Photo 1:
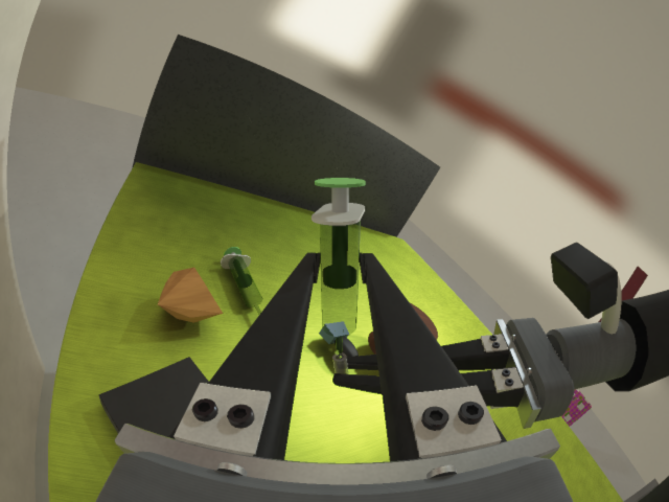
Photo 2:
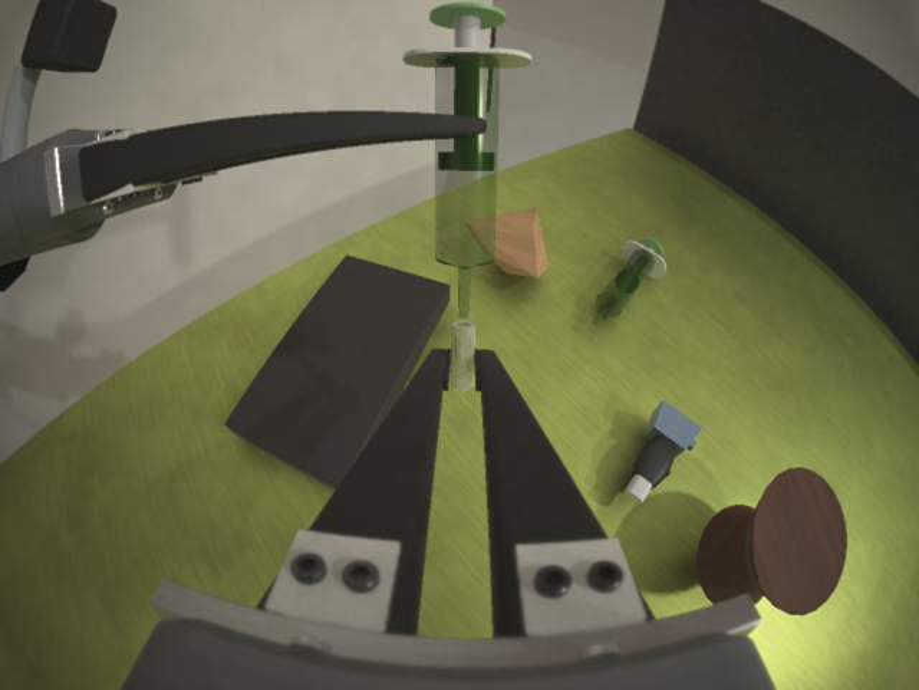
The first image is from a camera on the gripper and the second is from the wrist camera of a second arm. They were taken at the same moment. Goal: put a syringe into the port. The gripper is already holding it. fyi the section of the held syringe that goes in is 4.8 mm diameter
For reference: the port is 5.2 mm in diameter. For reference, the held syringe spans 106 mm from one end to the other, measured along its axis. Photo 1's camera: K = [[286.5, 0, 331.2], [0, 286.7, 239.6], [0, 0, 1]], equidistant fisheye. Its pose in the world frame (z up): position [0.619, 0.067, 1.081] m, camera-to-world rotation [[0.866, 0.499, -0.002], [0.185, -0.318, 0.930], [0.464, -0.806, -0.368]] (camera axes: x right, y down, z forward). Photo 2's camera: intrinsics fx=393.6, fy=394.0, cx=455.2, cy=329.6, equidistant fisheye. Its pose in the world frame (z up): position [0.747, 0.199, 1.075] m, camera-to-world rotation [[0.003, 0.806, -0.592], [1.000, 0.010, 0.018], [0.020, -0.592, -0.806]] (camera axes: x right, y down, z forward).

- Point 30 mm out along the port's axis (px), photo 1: (334, 318)
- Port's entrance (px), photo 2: (463, 324)
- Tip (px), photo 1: (338, 353)
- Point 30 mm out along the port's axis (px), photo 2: (465, 242)
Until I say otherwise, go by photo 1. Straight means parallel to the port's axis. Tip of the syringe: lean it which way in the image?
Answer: Right
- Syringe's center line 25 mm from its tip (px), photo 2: (464, 248)
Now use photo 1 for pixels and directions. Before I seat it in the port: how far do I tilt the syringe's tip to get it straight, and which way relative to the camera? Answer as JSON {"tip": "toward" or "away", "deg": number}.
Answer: {"tip": "toward", "deg": 2}
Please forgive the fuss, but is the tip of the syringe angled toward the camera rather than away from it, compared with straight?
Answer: No
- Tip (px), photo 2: (463, 316)
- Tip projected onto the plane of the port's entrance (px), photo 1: (339, 356)
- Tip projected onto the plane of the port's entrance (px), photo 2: (463, 324)
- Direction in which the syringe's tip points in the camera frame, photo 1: [0.00, 0.94, 0.33]
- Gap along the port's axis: 3.1 mm
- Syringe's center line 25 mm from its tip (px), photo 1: (339, 321)
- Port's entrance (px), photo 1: (339, 356)
